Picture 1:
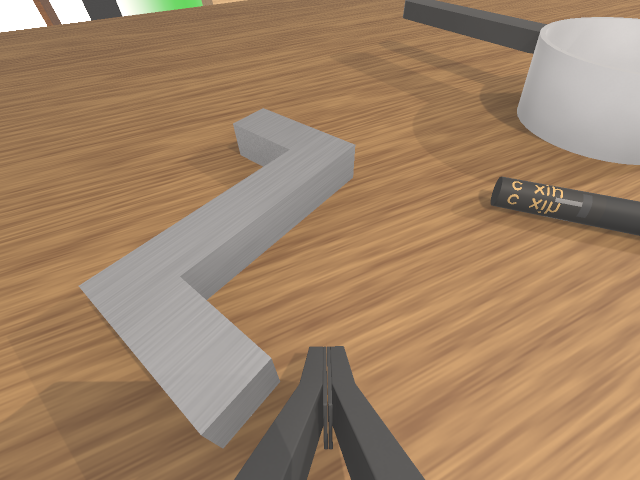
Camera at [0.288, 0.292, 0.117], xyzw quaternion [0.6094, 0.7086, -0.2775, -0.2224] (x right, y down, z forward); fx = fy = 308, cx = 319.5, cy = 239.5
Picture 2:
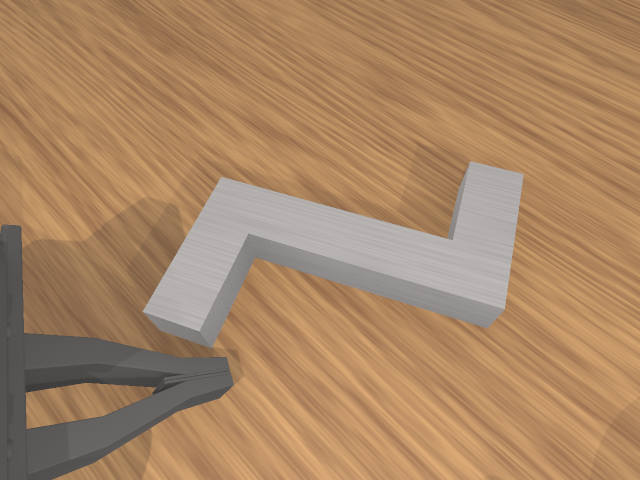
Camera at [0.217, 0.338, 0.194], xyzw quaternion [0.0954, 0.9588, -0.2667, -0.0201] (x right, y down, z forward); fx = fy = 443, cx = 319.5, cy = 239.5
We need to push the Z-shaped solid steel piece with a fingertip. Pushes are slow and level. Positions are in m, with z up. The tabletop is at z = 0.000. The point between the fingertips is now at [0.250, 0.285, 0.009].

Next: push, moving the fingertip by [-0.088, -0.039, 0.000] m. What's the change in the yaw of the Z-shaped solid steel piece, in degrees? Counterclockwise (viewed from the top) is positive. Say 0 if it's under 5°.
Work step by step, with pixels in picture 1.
The push goes from [326, 364] to [279, 192].
In picture 1, it goes mostly up.
The center of mass is at [250, 218].
The push's line passes right of the center of mass.
Pushing up, right of the center of mass, turns it counterclockwise.
Answer: 8
